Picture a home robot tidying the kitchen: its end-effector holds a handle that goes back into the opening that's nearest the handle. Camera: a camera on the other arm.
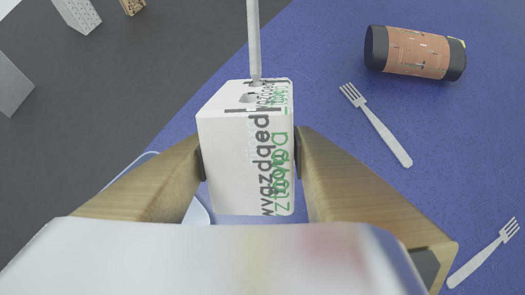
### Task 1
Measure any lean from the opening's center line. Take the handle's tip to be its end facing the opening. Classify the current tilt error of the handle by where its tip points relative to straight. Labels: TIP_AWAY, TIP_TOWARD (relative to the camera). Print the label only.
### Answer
TIP_TOWARD
